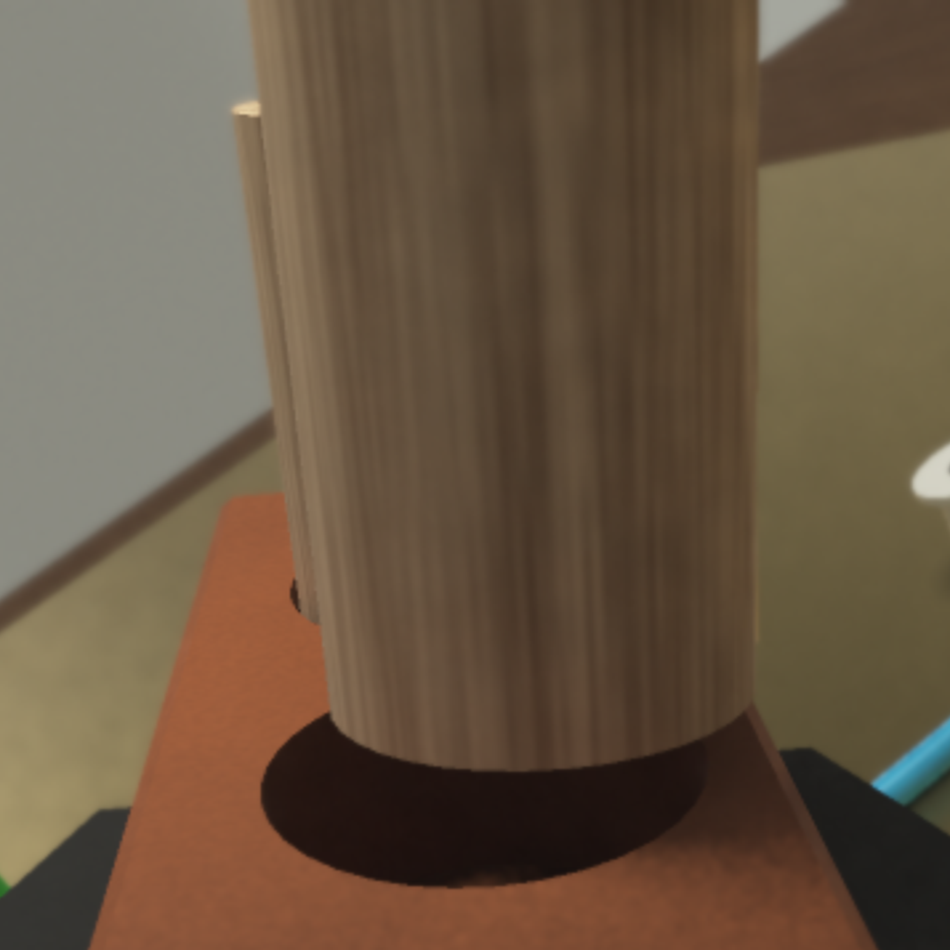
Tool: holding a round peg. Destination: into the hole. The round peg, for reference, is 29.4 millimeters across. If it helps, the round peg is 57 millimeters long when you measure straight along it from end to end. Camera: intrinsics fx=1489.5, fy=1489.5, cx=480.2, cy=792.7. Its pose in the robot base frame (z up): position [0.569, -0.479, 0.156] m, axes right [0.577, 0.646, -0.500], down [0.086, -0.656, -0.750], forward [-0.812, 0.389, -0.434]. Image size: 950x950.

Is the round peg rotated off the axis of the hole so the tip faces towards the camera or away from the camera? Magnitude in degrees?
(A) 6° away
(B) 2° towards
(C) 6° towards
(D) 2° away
C

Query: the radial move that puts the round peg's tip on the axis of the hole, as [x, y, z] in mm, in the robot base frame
[-0.2, -5.0, 1.9]

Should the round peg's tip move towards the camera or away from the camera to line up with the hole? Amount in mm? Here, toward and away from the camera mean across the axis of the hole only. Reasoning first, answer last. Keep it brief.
Tip at (541, 687), hole at (483, 765)
Gap along the axis ≈ 4.2 mm
Pushed straight in, it lands at (544, 740)
Its miss has a component of 21.1 px away from the camera
Scale that way ≈ 6.67 px/mm
Offset = 21.1 / 6.67 = 3.2 mm
Final answer: Towards, 3.2 mm

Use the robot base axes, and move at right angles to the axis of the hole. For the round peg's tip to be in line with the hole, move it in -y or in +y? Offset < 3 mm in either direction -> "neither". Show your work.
Move right ≈ -4.4 mm, along [0.59, 0.68, -0.44]
Move away from the camera ≈ -3.2 mm, along [-0.76, 0.65, -0.01]
y: -4.4 × 0.68 + -3.2 × 0.65 = -5.1 mm
Final answer: -y

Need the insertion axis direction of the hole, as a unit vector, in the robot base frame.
[-0.28, -0.34, -0.90]

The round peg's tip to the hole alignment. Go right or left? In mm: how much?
Left, 4.4 mm

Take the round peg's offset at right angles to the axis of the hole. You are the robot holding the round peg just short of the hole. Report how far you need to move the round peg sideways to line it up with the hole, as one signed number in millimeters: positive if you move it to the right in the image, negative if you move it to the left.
-4.4 mm

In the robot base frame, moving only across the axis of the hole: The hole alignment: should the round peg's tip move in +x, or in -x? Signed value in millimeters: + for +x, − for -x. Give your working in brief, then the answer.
Move right ≈ -4.4 mm, along [0.59, 0.68, -0.44]
Move away from the camera ≈ -3.2 mm, along [-0.76, 0.65, -0.01]
x: -4.4 × 0.59 + -3.2 × -0.76 = -0.2 mm
Final answer: -0.2
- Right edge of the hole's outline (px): (706, 751)
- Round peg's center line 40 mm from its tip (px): (505, 46)
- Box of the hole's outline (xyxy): [260, 671, 708, 888]
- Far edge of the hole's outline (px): (480, 672)
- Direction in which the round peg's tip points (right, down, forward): [0.07, 0.91, 0.40]
